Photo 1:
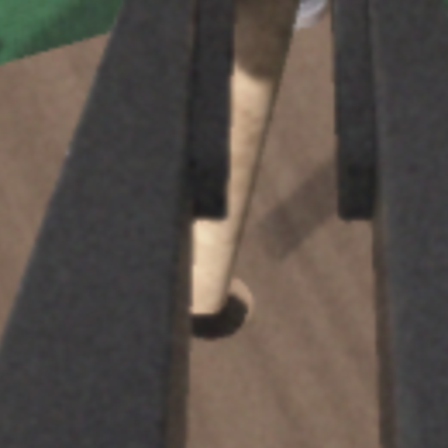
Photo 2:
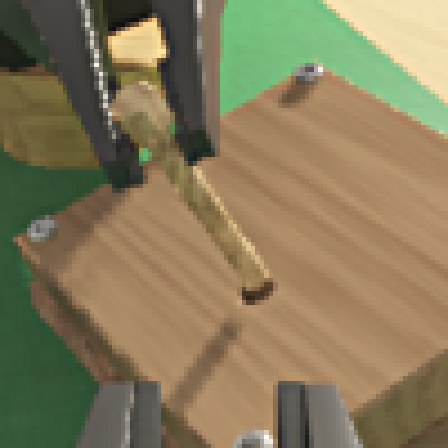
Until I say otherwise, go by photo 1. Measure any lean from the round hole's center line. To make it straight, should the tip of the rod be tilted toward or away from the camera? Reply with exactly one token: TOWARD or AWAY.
AWAY

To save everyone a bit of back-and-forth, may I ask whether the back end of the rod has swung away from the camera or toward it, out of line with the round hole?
Away

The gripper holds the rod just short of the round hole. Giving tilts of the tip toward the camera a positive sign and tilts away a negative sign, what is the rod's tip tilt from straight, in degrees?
+3°

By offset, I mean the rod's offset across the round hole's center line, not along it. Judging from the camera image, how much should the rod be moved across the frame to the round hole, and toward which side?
1 mm toward the right

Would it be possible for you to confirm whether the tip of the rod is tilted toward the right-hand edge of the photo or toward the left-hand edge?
It is tilted toward the left-hand edge.

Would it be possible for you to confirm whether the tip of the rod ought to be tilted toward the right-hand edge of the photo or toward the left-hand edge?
It ought to be tilted toward the right-hand edge.
